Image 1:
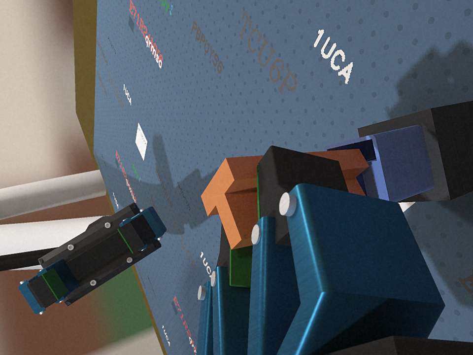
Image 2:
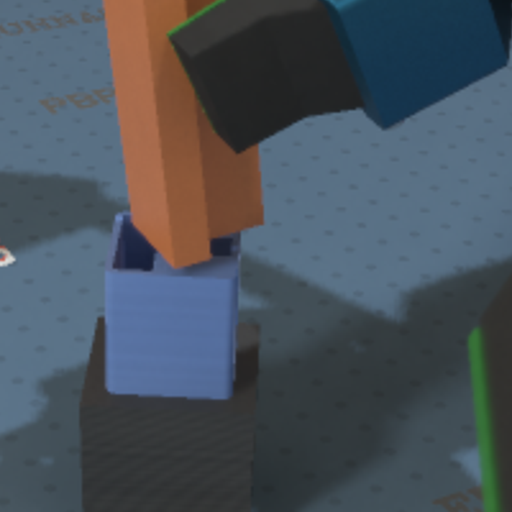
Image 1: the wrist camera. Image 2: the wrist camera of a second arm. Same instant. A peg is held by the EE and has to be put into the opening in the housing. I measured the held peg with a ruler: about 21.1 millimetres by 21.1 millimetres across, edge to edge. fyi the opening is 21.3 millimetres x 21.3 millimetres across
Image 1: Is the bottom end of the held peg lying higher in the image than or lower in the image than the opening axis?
lower
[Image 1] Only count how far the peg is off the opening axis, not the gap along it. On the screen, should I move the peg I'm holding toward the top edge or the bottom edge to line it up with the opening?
top
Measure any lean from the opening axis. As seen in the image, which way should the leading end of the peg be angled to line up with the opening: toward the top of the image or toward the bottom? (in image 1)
top
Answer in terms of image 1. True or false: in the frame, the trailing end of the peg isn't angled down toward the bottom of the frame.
True
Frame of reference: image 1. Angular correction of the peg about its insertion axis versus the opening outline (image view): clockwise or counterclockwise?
clockwise
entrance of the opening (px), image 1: [354, 173]
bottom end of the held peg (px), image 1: [354, 190]
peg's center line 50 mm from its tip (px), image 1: [230, 209]
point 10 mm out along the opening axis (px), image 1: [334, 179]
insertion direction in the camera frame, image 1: [0.84, -0.20, 0.50]
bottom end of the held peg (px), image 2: [205, 231]
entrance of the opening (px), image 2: [174, 244]
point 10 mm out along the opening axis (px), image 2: [175, 195]
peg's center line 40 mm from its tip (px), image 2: [183, 18]
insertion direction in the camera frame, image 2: [-0.04, 0.78, 0.63]
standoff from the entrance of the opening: 2.7 mm
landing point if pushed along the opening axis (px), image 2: [205, 244]
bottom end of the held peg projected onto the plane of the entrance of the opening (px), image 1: [359, 189]
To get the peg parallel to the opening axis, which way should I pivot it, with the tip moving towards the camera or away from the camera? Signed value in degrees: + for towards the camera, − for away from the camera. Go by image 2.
-1
